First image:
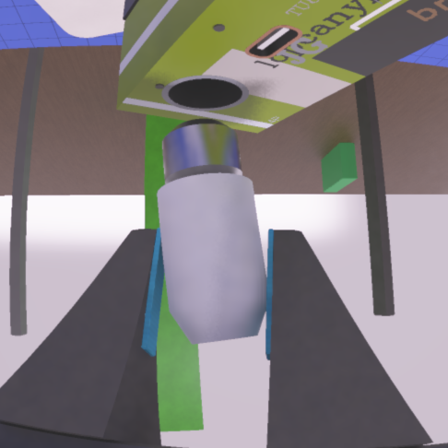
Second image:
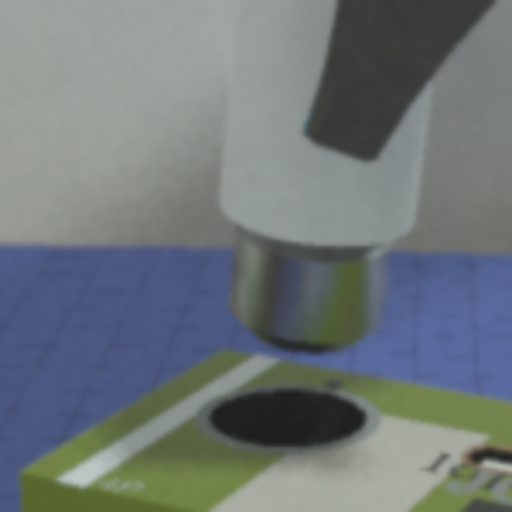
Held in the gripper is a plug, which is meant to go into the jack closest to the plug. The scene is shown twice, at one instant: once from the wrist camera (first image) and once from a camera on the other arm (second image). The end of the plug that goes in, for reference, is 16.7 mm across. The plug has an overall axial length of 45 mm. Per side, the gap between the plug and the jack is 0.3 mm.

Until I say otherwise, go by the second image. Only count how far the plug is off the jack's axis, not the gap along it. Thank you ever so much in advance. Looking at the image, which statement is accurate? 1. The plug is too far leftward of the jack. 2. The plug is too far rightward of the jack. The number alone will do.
2
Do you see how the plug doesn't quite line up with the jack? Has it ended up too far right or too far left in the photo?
It's ended up too far right.
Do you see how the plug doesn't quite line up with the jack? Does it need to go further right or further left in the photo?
It needs to go further left.
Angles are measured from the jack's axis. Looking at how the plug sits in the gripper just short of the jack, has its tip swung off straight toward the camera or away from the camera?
Its tip has swung 5° away from the camera.
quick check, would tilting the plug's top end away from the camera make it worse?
no
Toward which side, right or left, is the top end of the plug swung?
right
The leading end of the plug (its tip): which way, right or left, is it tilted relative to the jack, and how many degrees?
Left, 5°
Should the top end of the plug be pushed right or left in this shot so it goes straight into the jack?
Left.
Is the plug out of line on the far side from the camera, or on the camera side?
On the far side from the camera, 1.4 mm.
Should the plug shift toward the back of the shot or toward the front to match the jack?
Toward the front
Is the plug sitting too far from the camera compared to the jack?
Yes
